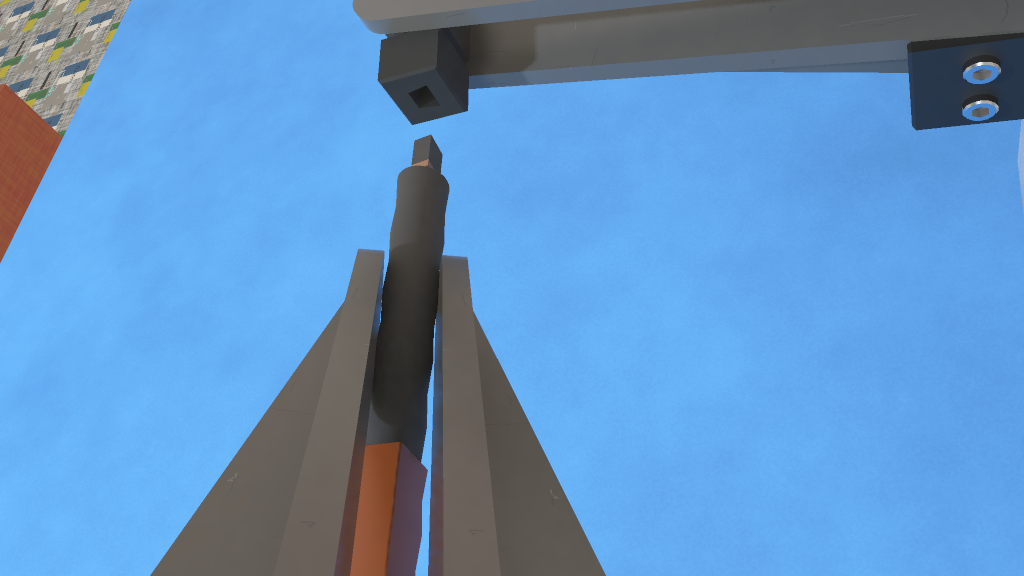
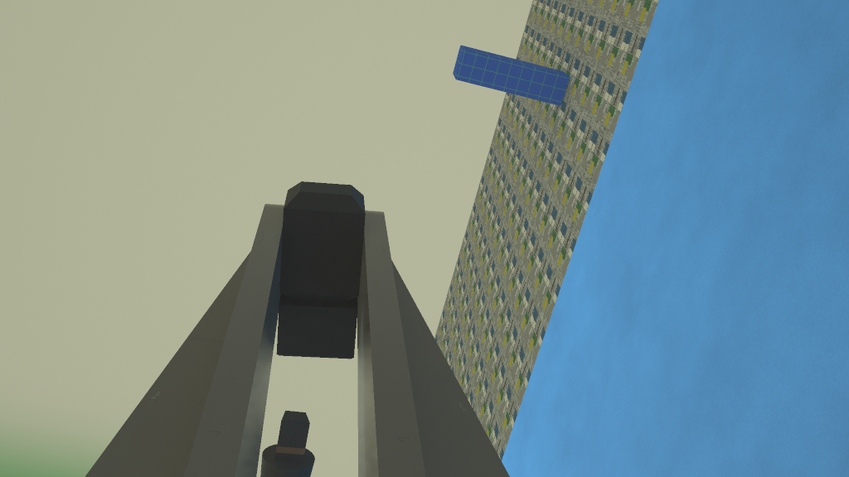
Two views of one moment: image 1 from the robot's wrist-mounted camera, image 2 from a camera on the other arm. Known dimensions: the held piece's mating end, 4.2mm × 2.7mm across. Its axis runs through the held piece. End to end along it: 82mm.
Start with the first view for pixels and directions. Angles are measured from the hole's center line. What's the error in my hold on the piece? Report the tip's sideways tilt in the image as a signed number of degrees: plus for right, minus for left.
3°
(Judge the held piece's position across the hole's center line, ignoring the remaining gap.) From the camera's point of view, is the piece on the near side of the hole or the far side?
The near side.
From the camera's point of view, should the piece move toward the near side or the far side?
Toward the far side.
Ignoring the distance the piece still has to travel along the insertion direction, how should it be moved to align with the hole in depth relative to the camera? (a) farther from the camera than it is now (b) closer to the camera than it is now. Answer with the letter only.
a
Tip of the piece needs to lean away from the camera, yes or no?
No
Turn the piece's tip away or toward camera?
toward
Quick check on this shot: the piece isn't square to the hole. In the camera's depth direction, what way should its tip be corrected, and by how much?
Toward the camera, 5°
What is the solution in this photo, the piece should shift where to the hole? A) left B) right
A
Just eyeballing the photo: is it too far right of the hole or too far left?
It's too far right.
